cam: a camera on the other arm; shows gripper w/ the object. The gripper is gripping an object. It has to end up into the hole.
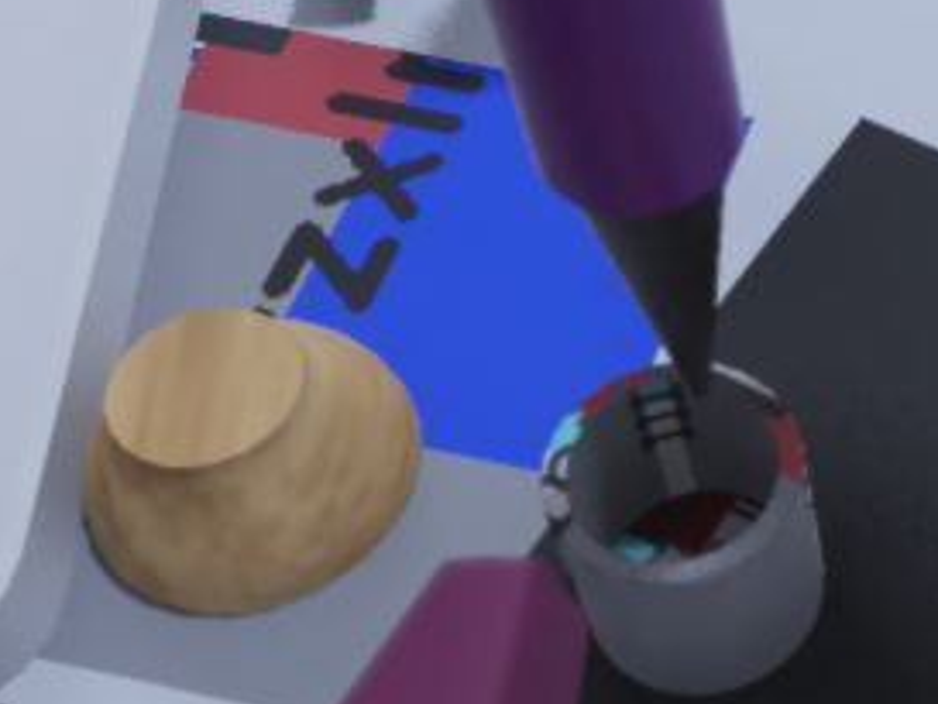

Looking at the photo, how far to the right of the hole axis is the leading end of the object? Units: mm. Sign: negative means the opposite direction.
+5

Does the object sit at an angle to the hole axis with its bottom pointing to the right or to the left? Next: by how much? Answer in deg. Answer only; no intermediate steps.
0.0°

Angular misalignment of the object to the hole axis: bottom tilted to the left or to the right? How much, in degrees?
0.0°

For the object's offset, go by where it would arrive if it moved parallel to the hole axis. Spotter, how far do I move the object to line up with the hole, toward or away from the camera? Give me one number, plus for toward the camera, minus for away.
+4 mm

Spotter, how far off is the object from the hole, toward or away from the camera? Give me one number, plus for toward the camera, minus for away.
-4 mm

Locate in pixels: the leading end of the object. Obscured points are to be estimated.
(700, 390)

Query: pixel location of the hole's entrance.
(672, 468)

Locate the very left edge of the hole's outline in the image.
(566, 496)

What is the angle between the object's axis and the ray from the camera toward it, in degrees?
33.3°

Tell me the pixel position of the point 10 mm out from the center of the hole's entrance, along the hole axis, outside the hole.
(658, 417)

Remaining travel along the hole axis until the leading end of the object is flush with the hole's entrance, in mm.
7 mm

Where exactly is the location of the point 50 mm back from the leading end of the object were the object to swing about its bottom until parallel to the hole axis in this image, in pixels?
(618, 51)

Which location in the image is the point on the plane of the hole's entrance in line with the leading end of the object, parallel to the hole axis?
(708, 424)

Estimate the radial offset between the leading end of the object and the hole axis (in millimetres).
6 mm
